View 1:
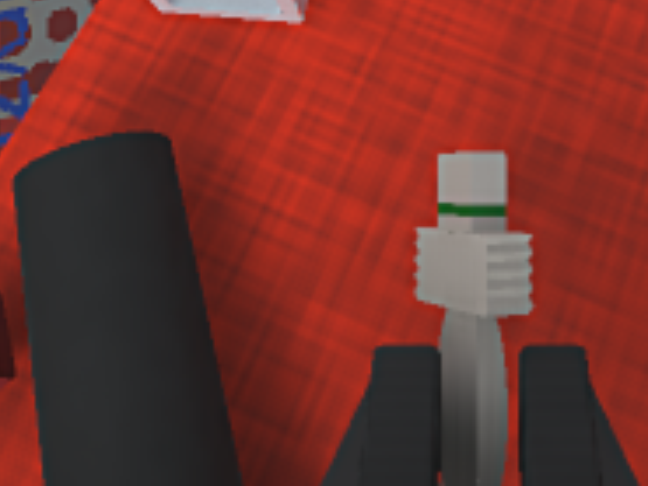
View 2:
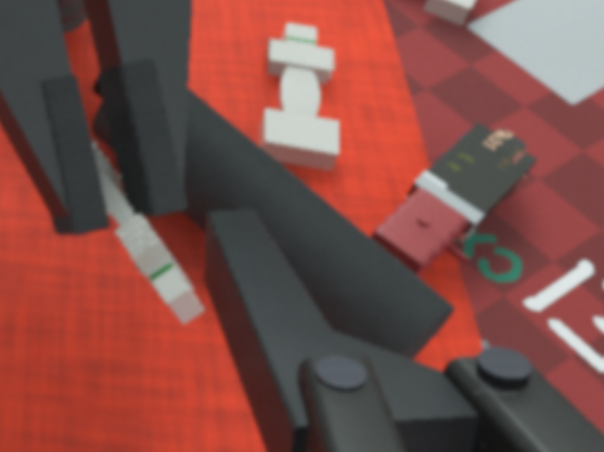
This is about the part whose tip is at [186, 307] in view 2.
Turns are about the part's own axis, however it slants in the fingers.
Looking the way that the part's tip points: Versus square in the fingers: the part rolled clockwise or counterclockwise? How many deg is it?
30° clockwise
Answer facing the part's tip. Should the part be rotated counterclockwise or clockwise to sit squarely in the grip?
Clockwise
